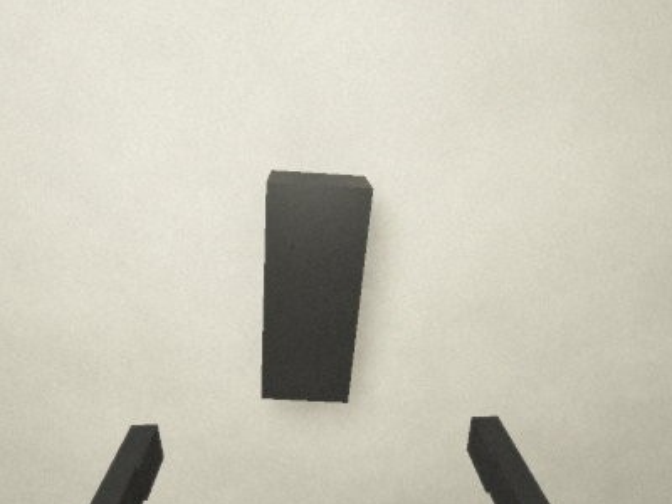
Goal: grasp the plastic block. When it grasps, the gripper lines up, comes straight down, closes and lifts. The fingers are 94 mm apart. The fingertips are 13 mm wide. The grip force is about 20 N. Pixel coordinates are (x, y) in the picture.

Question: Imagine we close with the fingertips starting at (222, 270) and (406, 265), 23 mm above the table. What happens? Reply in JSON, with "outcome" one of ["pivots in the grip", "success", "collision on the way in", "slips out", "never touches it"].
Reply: {"outcome": "success"}
